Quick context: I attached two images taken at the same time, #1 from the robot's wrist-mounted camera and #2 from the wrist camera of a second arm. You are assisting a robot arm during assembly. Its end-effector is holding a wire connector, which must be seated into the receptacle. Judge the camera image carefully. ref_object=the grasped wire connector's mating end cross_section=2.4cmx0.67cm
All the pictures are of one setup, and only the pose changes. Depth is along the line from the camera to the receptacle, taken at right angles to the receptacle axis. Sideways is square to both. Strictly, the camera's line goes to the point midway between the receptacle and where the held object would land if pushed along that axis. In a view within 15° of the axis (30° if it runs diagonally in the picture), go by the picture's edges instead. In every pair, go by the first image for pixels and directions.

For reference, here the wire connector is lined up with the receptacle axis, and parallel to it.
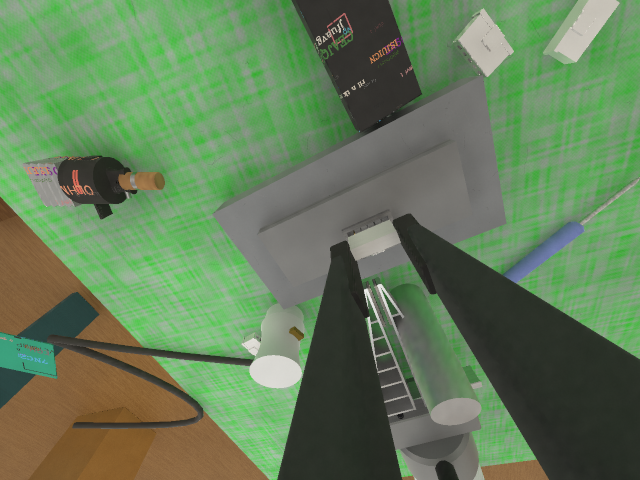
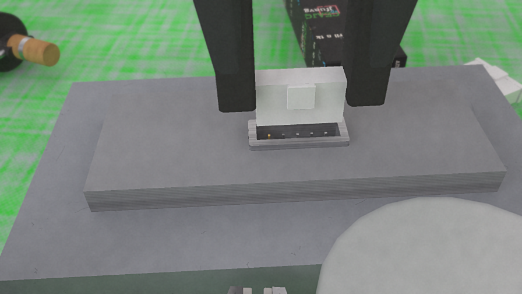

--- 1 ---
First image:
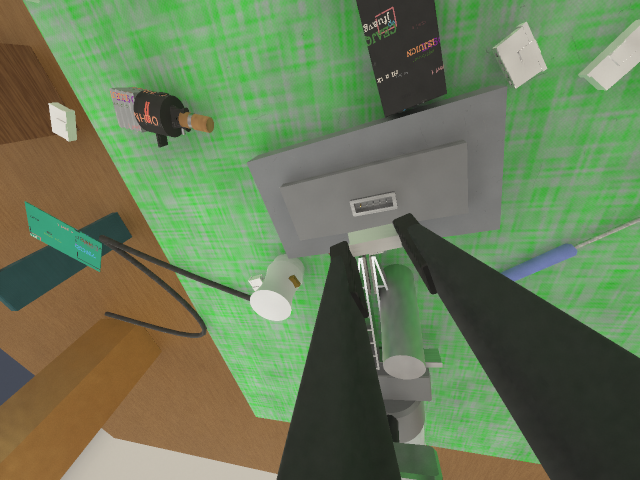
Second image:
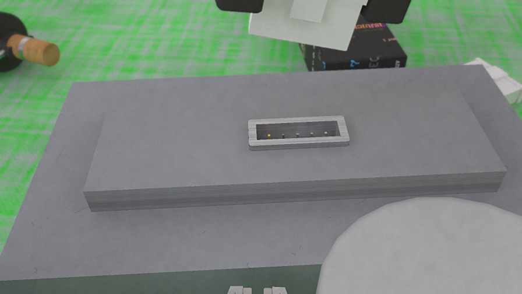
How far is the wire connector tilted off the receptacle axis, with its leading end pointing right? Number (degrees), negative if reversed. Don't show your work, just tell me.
-11
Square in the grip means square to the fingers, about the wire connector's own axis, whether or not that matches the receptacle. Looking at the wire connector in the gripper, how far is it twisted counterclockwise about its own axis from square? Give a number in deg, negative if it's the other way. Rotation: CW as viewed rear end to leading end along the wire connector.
-13
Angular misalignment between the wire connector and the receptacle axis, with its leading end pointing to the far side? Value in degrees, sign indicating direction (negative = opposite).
4
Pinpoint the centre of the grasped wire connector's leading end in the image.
x=370, y=233
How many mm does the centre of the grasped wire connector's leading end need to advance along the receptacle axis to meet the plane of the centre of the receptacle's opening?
32.1 mm

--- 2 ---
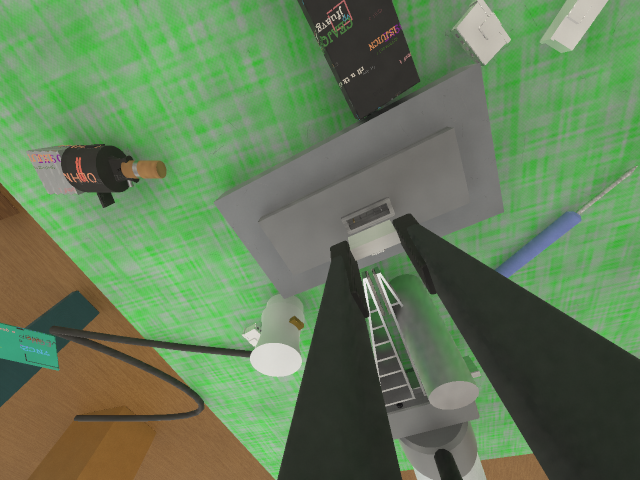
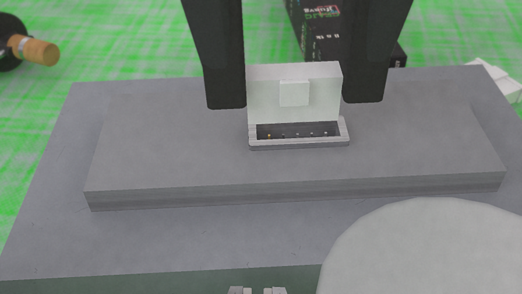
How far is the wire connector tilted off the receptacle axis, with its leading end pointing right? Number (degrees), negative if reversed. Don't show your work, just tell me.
0
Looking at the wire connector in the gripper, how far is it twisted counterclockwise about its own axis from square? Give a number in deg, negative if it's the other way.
0
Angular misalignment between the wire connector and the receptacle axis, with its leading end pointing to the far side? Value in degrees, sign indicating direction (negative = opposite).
0
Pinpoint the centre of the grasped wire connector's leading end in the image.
x=370, y=233
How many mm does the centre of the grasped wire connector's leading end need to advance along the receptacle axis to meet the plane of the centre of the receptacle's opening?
9.8 mm

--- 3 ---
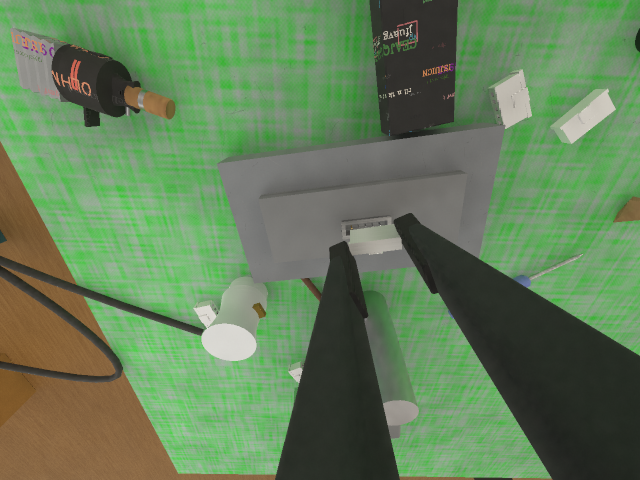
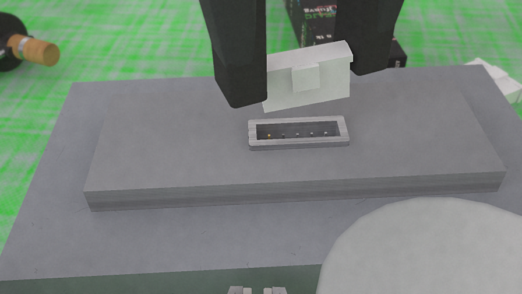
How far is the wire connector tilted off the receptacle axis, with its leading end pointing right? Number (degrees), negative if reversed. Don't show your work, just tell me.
7
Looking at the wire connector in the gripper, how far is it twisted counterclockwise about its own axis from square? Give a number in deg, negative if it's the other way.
-14
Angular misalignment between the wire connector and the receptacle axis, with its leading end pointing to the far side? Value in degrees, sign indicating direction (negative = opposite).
-1
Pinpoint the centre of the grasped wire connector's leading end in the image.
x=372, y=232
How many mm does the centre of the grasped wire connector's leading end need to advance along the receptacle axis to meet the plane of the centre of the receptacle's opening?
10.0 mm

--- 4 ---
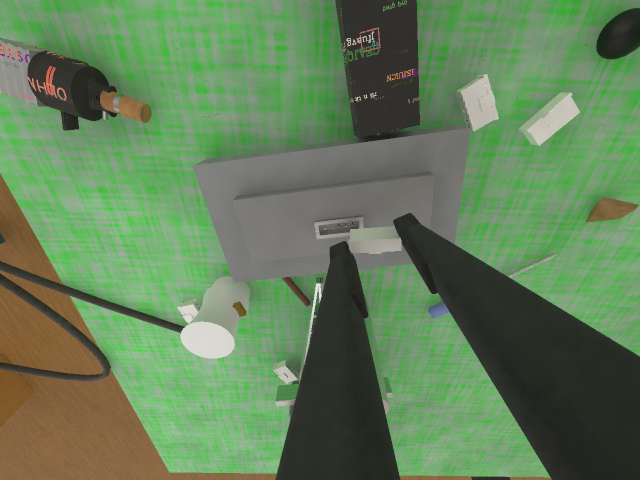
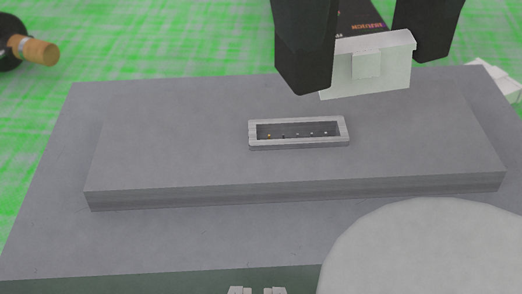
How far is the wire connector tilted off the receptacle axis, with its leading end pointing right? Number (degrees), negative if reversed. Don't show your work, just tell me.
7
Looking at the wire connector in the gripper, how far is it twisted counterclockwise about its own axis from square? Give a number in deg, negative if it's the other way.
-19
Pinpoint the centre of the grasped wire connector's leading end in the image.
x=372, y=232
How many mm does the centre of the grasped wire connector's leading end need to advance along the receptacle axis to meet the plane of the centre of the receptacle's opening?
13.4 mm

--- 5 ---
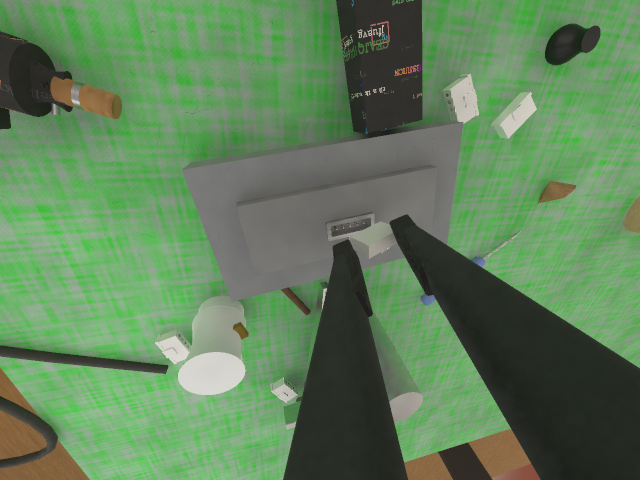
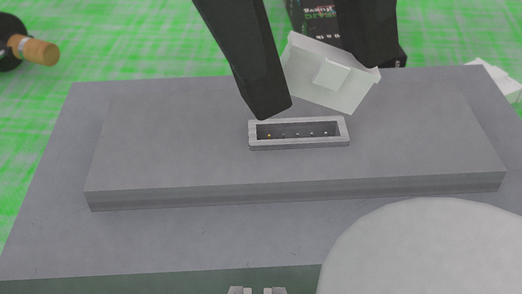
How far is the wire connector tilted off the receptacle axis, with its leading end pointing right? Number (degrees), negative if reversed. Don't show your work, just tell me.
-19
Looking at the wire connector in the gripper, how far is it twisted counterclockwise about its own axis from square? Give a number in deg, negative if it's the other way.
-26
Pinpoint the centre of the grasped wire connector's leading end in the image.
x=365, y=234
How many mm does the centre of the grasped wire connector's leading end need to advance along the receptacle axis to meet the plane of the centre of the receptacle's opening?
12.1 mm
